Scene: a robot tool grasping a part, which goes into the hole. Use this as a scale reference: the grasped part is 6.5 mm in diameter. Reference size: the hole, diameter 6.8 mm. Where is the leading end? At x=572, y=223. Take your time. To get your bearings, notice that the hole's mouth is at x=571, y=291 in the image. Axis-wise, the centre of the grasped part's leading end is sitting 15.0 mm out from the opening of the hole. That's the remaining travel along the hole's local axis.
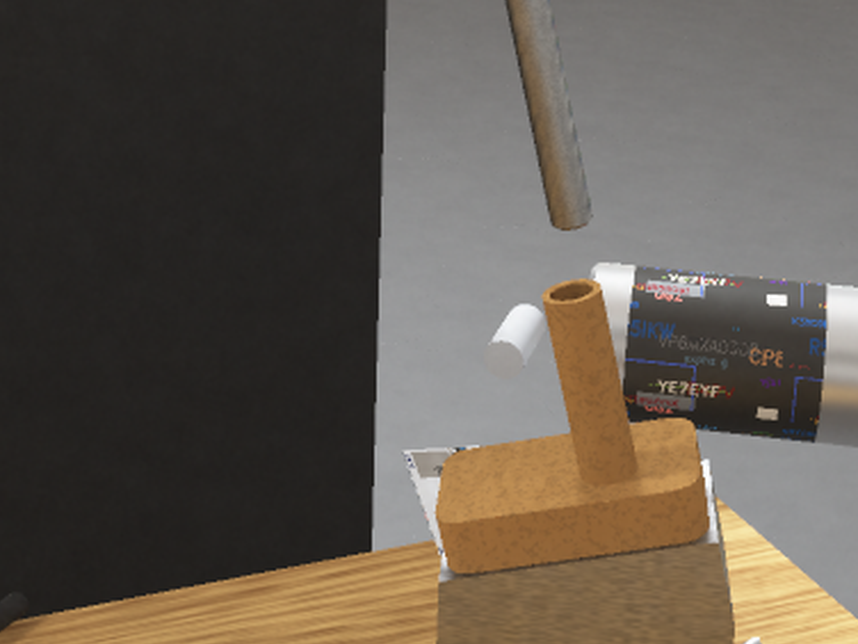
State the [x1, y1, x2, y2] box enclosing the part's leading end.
[556, 217, 589, 230]
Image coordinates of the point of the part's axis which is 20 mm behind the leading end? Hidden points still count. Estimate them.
x=547, y=101
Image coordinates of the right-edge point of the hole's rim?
x=592, y=287
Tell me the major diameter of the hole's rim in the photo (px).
42
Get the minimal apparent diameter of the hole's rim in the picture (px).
16
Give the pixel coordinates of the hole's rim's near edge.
x=573, y=299
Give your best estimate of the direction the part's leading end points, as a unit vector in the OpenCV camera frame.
[0.21, 0.94, 0.27]
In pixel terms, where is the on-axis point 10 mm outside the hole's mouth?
x=559, y=234
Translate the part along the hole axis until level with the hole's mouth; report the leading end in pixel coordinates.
x=591, y=313
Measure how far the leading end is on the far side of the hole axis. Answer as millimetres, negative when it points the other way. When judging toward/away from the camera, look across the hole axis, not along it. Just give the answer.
-10.3
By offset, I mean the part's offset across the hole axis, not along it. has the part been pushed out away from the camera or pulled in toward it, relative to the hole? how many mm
pulled in toward the camera, 10.3 mm
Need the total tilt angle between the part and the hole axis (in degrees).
0.4
